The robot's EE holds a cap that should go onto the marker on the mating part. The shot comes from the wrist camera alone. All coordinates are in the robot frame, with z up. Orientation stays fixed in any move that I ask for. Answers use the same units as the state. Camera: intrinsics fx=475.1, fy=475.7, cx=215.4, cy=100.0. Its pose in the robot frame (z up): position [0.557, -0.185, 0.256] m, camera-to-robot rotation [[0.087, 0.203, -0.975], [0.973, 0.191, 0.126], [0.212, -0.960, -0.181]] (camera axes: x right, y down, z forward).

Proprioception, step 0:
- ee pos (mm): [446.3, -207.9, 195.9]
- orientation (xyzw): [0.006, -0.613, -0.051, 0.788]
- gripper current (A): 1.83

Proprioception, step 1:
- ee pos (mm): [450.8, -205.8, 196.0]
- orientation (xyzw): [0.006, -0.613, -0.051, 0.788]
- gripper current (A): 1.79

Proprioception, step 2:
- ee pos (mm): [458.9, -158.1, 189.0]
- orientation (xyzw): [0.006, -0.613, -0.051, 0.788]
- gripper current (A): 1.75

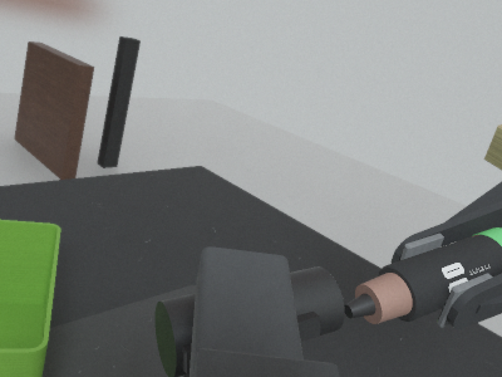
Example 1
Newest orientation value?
[0.006, -0.613, -0.051, 0.788]
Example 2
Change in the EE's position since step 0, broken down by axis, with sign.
[12.6, 49.8, -6.9]
